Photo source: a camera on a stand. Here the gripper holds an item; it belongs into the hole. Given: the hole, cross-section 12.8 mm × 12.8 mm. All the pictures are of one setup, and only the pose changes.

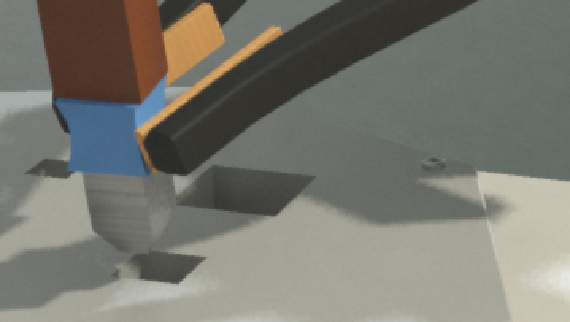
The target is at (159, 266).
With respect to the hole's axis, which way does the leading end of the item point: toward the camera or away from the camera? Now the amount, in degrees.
Away, 8°

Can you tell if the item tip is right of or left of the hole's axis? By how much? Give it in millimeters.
Left, 3 mm

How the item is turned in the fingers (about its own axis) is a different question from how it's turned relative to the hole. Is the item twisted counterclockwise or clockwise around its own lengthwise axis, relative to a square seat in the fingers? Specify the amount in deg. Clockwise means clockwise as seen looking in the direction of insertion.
Counterclockwise, 29°

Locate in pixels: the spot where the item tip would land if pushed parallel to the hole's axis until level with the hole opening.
(141, 272)

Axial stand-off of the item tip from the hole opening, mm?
5 mm

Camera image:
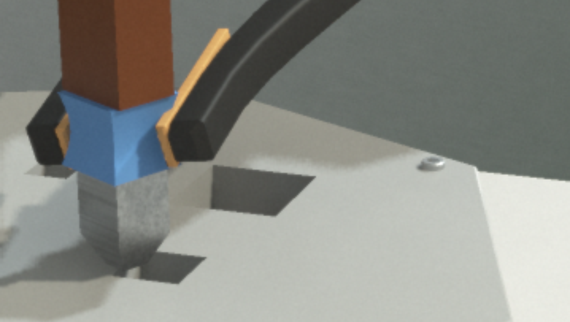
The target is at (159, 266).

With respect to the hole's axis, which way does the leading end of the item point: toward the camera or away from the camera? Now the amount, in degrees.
0°

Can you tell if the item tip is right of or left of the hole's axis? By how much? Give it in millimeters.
Left, 6 mm

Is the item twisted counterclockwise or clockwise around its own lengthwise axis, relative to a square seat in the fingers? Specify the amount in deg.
Clockwise, 28°

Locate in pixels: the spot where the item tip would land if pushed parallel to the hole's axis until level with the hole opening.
(126, 264)

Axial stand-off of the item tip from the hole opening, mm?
0 mm

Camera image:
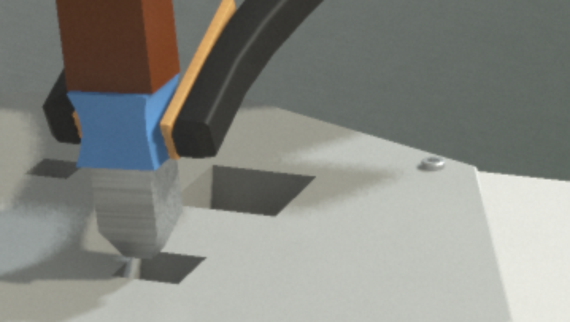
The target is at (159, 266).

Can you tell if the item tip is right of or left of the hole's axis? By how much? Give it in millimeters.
Left, 2 mm

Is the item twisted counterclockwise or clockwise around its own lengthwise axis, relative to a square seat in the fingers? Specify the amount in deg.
0°

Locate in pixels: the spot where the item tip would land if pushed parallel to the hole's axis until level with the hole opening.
(145, 265)

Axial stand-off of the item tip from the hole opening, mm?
2 mm

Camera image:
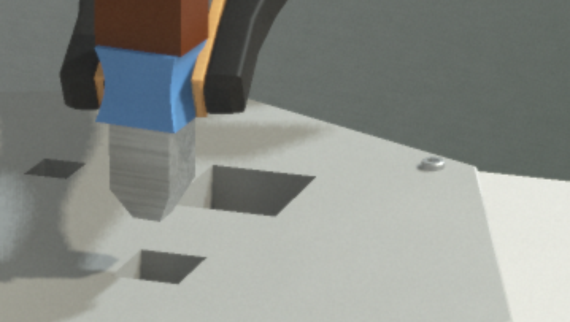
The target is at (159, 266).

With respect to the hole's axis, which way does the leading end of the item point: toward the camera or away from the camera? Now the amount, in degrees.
0°

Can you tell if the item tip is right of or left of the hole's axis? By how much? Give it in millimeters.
Left, 1 mm

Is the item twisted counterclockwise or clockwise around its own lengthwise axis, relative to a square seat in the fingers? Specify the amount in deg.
Clockwise, 13°

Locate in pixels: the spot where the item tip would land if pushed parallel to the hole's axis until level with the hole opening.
(154, 263)

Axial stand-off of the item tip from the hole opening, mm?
9 mm

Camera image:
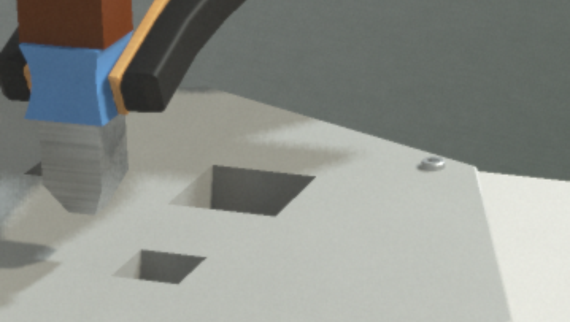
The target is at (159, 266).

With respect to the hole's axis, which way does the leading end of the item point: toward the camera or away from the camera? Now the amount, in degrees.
Toward, 1°

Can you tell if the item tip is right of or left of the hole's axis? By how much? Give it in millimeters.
Left, 12 mm

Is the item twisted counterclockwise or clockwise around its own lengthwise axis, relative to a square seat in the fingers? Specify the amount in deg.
0°

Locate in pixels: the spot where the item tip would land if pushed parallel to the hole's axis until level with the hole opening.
(90, 254)

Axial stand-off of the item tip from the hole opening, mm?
9 mm
